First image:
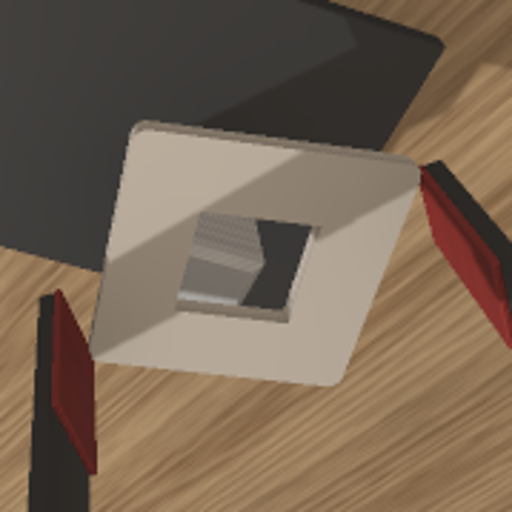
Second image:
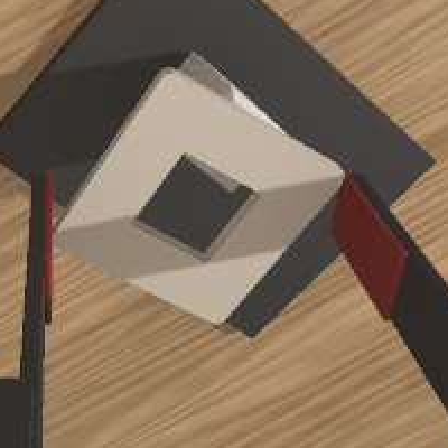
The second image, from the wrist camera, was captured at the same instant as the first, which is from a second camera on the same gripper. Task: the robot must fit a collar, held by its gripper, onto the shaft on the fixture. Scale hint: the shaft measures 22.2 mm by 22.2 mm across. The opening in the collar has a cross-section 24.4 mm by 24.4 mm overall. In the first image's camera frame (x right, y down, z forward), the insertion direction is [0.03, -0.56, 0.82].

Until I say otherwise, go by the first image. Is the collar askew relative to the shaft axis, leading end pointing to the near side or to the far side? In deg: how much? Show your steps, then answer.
If it were straight, the collar would be seen about 40° from end-on
It's seen about 36° from end-on
Its back end leans 40 - 36 = 4° to the near side, so its leading end points to the far side
Final answer: 4 degrees to the far side

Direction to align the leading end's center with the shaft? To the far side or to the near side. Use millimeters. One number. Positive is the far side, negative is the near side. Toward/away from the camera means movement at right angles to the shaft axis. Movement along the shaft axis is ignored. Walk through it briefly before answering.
The first image: leading end at (242, 257), shaft at (199, 292)
The second image: leading end at (192, 201), shaft at (234, 144)
Let g be the gap along the axis, d the offset away from the first image's camera, and s the offset to the right in the first image
s ≈ 10.1 mm
In the first image it looks -6.2 mm out along the axis: 0.67 g + 0.74 d - 0.03 s = -6.2
In the second image it looks 4.7 mm out along the axis: 0.49 g - 0.54 d - 0.68 s = 4.7
Solving: g = 7.4 mm, d = -14.7 mm
Final answer: 14.7

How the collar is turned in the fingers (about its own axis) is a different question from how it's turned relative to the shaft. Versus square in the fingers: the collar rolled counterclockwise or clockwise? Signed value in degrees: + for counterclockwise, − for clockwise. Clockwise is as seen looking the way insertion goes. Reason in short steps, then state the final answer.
Across its leading end, its midline runs from (108, 241) to (372, 273)
Square in the fingers, that would run from (115, 299) to (376, 213)
So it's rolled about 31° clockwise
Final answer: -31

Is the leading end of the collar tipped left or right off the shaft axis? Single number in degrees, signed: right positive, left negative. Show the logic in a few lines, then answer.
Leading end at (242, 257)
10 mm back along its center line: (251, 286)
If it were straight, that would be at (248, 290)
The difference has a component of 3.3 px right
At about 5.18 px/mm, that's 3.3 / 5.18 = 0.6 mm
Its back end leans asin(0.6 / 10) = 3° that way, so its leading end points left
Final answer: -3

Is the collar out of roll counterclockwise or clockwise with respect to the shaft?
counterclockwise

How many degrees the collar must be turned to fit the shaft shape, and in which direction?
9° clockwise

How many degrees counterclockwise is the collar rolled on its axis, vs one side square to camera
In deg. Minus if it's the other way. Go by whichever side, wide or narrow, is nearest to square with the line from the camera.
-28

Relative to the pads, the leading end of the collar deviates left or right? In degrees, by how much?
Unclear from this view: probably between 25 degrees left and 7 degrees right. A closer look or another angle would help.

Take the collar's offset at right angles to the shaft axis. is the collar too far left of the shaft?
no

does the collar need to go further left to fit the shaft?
yes

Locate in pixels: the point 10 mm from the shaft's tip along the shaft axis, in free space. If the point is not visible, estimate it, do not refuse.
(203, 324)

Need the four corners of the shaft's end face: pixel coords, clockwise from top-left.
(176, 252), (253, 273), (221, 330), (147, 310)

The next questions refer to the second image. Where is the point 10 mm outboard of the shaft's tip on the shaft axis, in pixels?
(246, 159)

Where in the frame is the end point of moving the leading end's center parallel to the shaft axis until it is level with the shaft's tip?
(185, 189)

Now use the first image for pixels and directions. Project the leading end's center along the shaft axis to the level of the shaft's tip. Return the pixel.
(238, 235)
